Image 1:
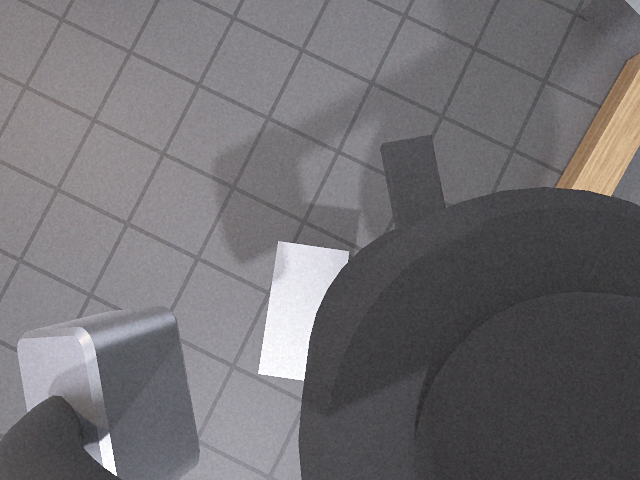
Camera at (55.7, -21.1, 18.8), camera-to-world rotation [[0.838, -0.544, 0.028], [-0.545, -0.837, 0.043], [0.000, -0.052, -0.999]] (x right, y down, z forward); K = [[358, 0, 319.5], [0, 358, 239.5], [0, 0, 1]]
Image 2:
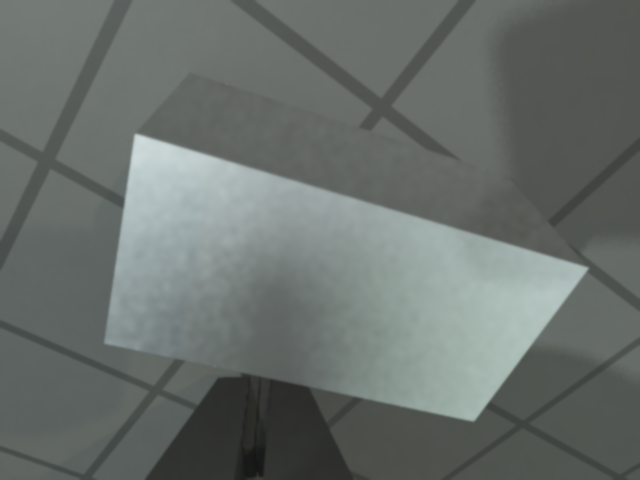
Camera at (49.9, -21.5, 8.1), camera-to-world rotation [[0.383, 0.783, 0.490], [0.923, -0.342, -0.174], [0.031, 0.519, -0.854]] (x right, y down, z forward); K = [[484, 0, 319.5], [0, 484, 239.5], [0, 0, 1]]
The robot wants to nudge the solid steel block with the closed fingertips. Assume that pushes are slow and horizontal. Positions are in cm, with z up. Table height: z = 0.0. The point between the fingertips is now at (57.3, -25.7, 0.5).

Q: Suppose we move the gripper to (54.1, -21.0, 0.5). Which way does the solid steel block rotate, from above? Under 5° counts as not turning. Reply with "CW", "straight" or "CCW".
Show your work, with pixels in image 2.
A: The push goes from (262, 389) to (424, 194).
In image 2, it goes mostly up.
The center of mass is at (332, 248). Projected to the push's height, it's at (329, 218).
The push's line passes right of the center of mass.
Pushing up, right of the center of mass, turns it counterclockwise.
Answer: CCW
